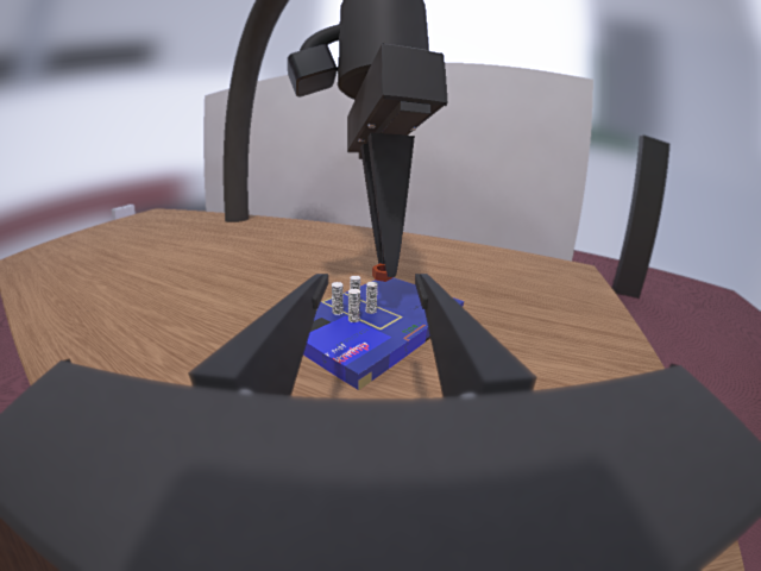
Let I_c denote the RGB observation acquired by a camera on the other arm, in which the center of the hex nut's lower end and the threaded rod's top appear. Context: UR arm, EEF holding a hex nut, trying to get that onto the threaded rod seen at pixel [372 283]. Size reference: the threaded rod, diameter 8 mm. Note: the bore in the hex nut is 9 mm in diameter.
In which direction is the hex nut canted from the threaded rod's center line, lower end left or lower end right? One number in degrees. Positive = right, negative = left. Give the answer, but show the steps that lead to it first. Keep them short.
Lower end at (382, 277)
10 mm back along its center line: (383, 264)
If it were straight, that would be at (383, 263)
The difference has a component of 0.6 px right
At about 1.47 px/mm, that's 0.6 / 1.47 = 0.4 mm
Its top leans asin(0.4 / 10) = 2° that way, so its lower end points left
Final answer: -2
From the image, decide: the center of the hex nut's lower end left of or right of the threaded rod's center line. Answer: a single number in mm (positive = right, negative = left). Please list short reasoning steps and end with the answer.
Lower end at (382, 277), threaded rod at (372, 283)
Gap along the axis ≈ 4.6 mm
Pushed straight on, it lands at (381, 283)
Its miss has a component of 9.7 px right
Scale that way ≈ 1.43 px/mm
Offset = 9.7 / 1.43 = 6.8 mm
Final answer: 6.8
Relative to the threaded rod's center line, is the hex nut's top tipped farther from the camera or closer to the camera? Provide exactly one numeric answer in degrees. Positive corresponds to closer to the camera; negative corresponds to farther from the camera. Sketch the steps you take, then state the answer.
If it were straight, the hex nut would be seen about 69° from end-on
It's seen about 61° from end-on
Its top leans 69 - 61 = 8° closer to the camera, so its lower end points farther from the camera
Final answer: 8
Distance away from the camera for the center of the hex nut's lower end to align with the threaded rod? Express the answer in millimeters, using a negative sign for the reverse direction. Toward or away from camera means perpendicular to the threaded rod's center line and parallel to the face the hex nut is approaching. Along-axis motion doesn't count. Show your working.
Lower end at (382, 277), threaded rod at (372, 283)
Gap along the axis ≈ 4.6 mm
Pushed straight on, it lands at (381, 283)
Its miss has a component of 1.0 px farther from the camera
Scale that way ≈ 0.54 px/mm
Offset = 1.0 / 0.54 = 1.9 mm
Final answer: -1.9
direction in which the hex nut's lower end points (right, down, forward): [-0.09, 0.86, 0.50]
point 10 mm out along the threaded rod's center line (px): (372, 270)
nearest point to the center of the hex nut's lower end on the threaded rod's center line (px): (372, 277)
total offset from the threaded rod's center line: 7.0 mm
